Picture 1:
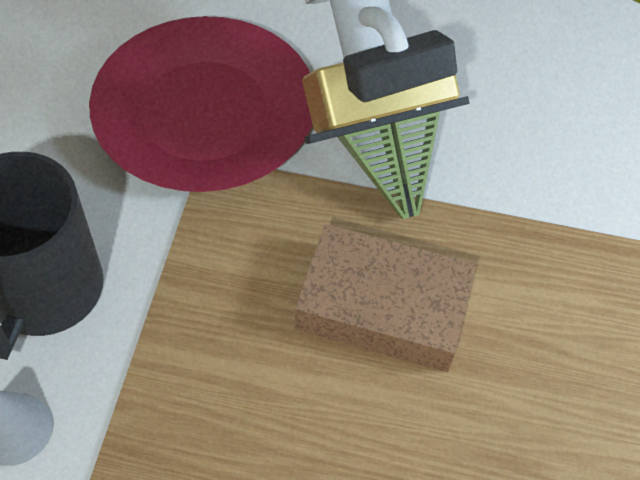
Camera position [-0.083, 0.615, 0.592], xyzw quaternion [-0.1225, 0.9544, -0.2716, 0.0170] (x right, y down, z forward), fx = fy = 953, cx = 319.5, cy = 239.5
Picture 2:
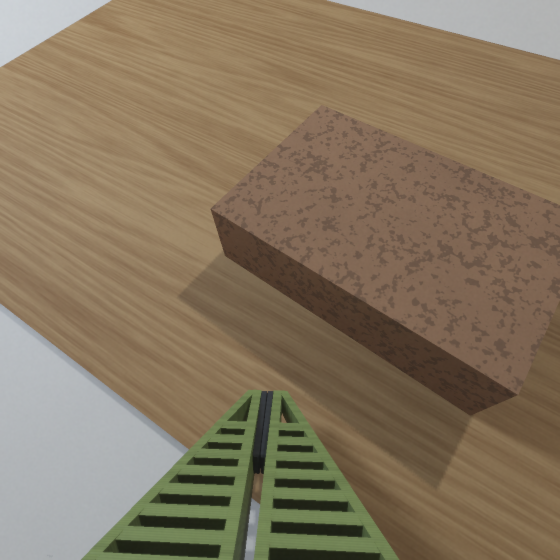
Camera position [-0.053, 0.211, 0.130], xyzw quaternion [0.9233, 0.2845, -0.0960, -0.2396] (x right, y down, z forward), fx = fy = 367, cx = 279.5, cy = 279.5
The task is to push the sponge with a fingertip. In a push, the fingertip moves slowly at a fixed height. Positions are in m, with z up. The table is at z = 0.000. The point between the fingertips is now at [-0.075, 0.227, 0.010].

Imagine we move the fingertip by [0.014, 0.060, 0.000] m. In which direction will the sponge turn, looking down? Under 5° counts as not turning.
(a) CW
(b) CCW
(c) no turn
b
